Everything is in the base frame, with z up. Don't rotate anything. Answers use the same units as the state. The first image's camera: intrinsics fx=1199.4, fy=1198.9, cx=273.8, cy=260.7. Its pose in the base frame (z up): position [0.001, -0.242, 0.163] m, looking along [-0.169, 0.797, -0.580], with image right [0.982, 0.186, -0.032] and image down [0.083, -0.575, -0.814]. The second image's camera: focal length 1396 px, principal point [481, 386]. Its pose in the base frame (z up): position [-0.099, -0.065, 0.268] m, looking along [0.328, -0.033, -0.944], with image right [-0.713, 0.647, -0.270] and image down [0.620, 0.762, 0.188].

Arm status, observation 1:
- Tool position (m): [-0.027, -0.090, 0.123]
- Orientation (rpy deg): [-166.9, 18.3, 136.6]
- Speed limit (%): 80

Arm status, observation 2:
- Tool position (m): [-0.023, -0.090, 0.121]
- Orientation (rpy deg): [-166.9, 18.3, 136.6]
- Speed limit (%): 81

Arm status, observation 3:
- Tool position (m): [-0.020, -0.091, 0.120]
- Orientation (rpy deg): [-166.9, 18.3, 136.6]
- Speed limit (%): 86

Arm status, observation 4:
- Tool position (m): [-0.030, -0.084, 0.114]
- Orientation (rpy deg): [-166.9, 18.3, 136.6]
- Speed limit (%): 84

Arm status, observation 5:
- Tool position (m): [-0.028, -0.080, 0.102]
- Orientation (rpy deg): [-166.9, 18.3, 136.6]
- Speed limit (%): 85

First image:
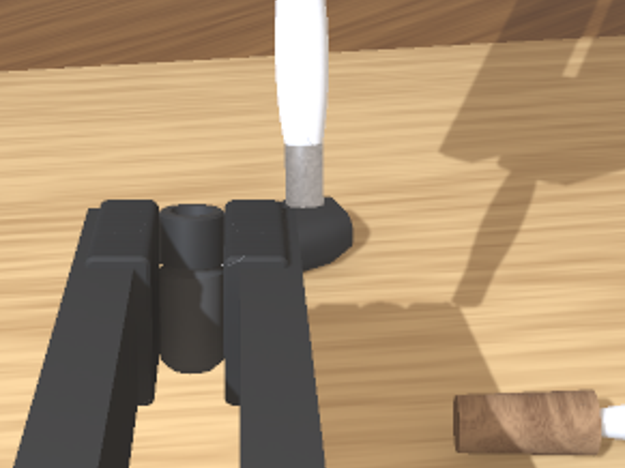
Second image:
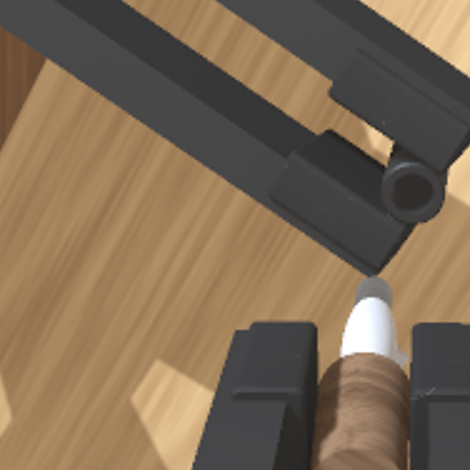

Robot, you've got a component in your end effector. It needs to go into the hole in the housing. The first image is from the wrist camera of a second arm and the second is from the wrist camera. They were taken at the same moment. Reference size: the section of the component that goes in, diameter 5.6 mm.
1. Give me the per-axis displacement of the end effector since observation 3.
[-0.008, 0.011, -0.018]
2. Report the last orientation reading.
[-166.9, 18.3, 136.6]
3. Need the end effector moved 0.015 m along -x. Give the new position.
[-0.043, -0.080, 0.102]
